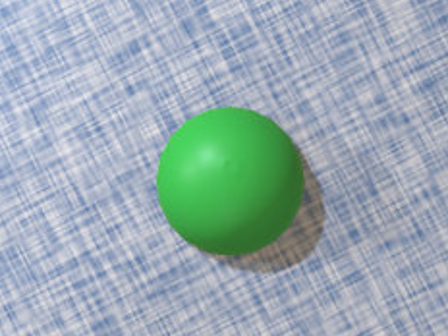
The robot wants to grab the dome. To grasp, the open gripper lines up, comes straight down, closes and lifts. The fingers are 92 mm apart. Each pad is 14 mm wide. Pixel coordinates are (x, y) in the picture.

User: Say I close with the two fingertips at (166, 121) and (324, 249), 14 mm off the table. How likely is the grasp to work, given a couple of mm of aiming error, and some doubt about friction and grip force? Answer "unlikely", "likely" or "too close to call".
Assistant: too close to call
